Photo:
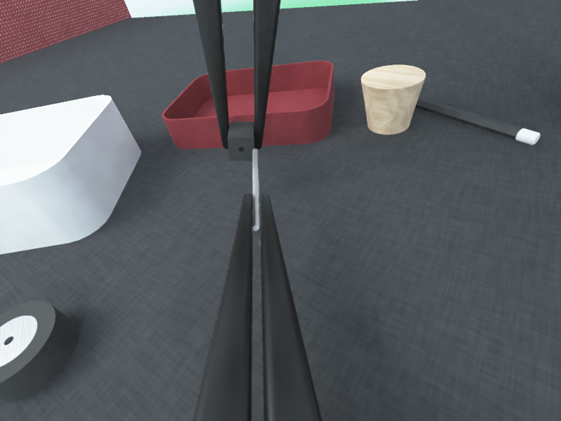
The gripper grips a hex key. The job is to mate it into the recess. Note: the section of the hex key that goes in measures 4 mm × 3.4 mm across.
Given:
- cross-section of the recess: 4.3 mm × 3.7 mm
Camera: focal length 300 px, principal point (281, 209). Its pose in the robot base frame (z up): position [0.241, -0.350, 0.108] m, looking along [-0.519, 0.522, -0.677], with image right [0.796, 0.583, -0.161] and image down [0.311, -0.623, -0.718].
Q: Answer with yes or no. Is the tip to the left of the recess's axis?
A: no
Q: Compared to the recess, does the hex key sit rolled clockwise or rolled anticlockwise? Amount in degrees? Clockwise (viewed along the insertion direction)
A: Hard to tell from this view: somewhere between 20° clockwise and 25° anticlockwise. A closer look or another angle would help.
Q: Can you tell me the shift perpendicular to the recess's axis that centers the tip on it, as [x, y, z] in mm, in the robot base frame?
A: [-7.0, -5.9, 1.5]
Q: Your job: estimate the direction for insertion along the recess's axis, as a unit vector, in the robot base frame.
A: [-0.64, 0.76, -0.02]
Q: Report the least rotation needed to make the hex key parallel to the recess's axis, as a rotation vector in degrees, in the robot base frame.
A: [-2, -2, 0]
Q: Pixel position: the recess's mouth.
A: (241, 149)
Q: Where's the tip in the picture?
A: (255, 150)
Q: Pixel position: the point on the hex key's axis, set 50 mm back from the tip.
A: (256, 201)
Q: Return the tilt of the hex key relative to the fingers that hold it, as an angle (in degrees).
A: 3°
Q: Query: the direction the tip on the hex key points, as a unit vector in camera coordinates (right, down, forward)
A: [-0.07, -0.69, 0.72]
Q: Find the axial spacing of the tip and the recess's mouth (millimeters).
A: 2 mm
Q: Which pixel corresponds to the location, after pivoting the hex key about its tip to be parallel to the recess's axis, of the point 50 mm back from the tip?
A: (255, 198)
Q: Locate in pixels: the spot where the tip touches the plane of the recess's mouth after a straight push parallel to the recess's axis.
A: (255, 149)
